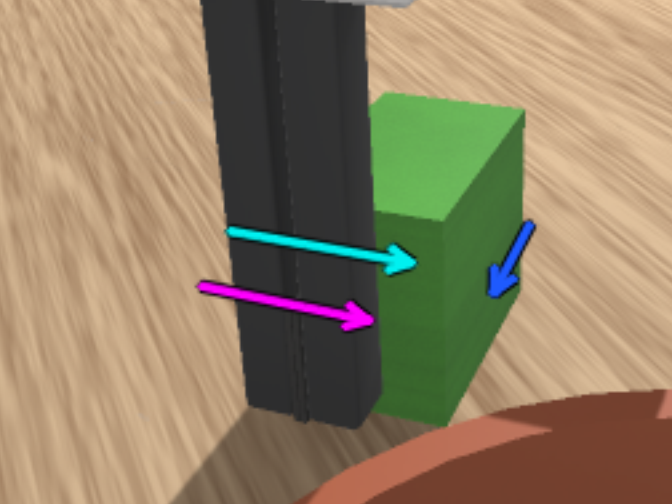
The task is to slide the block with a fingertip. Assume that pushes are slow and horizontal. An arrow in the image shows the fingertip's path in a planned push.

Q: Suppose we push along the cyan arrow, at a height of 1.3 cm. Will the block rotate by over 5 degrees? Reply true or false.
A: true
